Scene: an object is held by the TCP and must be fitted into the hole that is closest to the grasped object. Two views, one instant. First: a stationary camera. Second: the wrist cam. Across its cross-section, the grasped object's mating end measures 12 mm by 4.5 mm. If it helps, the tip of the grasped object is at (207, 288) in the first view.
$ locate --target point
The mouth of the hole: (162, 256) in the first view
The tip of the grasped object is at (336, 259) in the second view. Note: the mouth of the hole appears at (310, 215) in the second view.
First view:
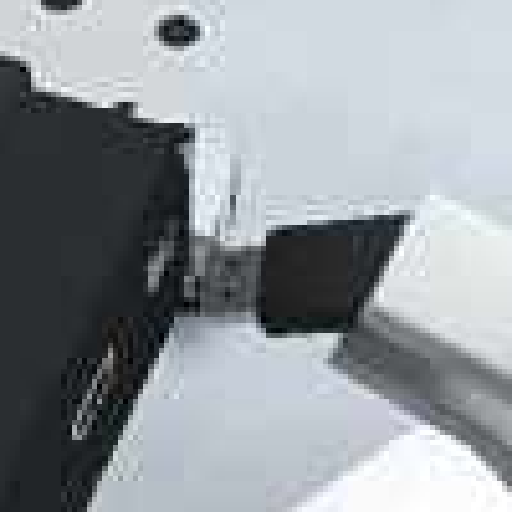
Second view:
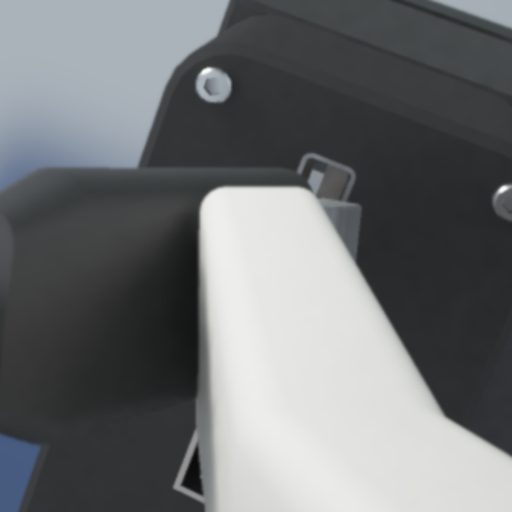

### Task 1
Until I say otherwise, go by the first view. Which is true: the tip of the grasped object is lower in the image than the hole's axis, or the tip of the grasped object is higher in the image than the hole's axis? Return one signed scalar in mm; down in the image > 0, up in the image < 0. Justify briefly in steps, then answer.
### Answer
Tip at (207, 288), hole at (162, 256)
Gap along the axis ≈ 8.4 mm
Pushed straight in, it lands at (161, 274)
Its miss has a component of 17.2 px down in the image
Scale that way ≈ 6.0 px/mm
Offset = 17.2 / 6.0 = 2.9 mm
Final answer: 2.9
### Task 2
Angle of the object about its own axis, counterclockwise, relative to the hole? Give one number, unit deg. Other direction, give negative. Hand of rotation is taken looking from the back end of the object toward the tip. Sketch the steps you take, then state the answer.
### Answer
Across its tip, its midline runs from (202, 321) to (212, 255)
Matched to the hole, that would run from (197, 315) to (217, 261)
So it's rolled about 18° counterclockwise
Final answer: 18
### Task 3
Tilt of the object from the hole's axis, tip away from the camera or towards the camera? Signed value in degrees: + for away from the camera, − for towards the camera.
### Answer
19
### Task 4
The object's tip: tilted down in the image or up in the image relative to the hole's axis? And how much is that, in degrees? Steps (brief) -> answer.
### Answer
Tip at (207, 288)
30 mm back along its center line: (366, 272)
If it were straight, that would be at (378, 338)
The difference has a component of 59.4 px up in the image
At about 6.22 px/mm, that's 59.4 / 6.22 = 9.5 mm
Its back end leans asin(9.5 / 30) = 18° that way, so its tip points down in the image
Final answer: 18 deg down
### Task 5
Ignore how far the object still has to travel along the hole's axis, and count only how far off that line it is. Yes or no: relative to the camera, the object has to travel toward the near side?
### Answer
Yes
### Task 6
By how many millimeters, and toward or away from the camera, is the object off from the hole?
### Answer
2.8 mm away from the camera.
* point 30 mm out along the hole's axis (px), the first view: (331, 306)
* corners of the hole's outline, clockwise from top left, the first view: (175, 219), (175, 239), (149, 294), (148, 274)
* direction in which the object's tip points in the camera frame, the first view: [-0.84, 0.20, 0.51]
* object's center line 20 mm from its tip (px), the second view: (228, 276)
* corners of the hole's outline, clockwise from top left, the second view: (308, 155), (352, 173), (312, 274), (269, 256)
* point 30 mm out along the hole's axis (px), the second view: (271, 323)
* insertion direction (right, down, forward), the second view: [0.28, -0.15, 0.95]
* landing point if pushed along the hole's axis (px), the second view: (342, 234)
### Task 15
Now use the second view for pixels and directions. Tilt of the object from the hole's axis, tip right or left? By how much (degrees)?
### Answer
25 deg right
